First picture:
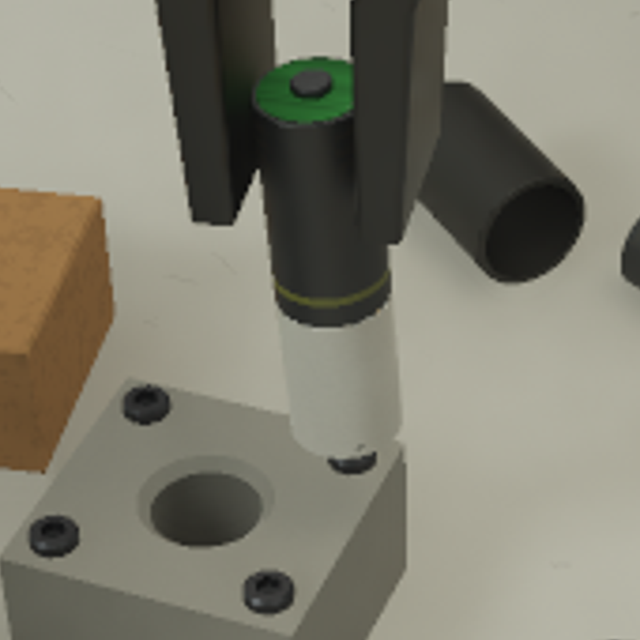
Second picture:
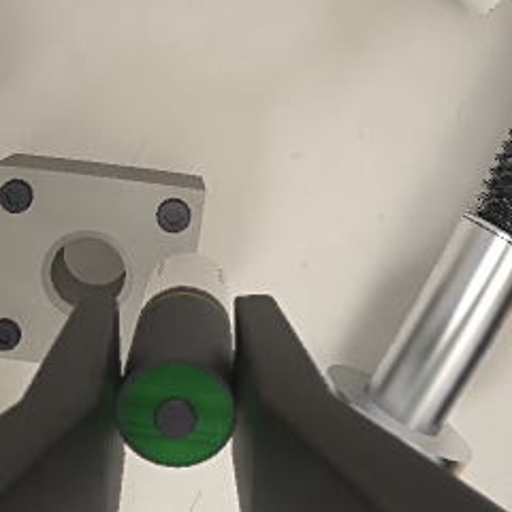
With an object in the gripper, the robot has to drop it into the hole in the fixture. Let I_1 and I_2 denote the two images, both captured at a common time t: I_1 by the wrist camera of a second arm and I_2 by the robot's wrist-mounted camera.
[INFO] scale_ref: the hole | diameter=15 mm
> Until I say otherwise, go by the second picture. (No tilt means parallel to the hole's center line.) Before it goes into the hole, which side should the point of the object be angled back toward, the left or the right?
It should be angled back toward the left.
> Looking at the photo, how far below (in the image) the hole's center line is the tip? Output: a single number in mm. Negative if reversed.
-1
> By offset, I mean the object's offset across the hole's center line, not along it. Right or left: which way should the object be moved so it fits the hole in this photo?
left
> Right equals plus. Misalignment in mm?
19 mm
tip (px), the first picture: (347, 423)
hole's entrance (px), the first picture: (205, 500)
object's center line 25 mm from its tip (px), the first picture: (330, 265)
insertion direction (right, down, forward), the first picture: [0.04, 0.72, 0.69]
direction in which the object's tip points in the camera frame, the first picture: [0.09, 0.71, 0.70]
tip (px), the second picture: (188, 291)
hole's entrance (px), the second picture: (86, 275)
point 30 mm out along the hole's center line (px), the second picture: (67, 322)
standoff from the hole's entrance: 16 mm
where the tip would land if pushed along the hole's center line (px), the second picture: (186, 270)
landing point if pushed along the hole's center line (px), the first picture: (350, 515)
